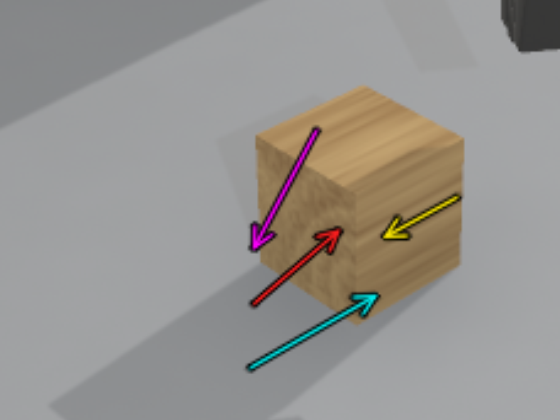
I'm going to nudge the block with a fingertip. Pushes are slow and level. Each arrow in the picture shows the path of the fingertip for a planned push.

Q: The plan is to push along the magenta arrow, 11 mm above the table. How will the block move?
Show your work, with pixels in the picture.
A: The push goes from (316, 130) to (254, 247).
In the picture, it goes mostly down.
The center of mass is at (360, 201). Projected to the push's height, it's at (360, 226).
The push's line passes left of the center of mass.
Pushing down, left of the center of mass, turns it counterclockwise.
Answer: It slides, and turns counterclockwise by about 30° (seen from above).
